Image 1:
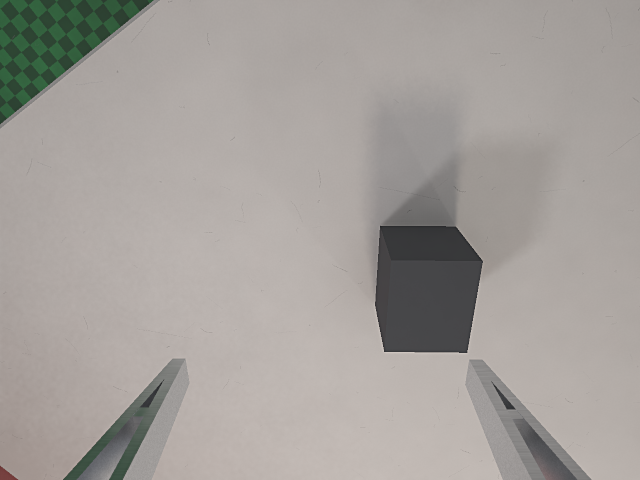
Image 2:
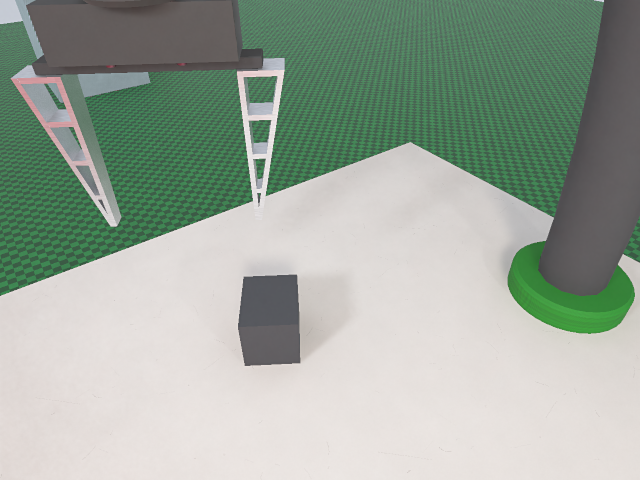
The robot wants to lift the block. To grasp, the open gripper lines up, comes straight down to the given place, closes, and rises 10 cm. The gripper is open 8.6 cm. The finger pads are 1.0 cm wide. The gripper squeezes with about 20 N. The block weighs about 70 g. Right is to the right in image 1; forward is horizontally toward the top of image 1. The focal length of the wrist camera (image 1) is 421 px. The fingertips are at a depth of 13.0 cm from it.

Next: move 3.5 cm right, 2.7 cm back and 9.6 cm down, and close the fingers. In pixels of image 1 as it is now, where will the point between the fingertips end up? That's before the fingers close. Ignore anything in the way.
(390, 291)

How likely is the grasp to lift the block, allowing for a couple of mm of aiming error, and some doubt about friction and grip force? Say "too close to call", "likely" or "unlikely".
likely

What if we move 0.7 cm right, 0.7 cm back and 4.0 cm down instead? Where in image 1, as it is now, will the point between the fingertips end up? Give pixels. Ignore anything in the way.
(344, 317)

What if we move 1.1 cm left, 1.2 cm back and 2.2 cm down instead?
(295, 356)

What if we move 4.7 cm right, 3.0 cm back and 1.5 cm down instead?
(454, 409)

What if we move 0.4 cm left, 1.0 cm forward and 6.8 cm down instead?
(317, 249)
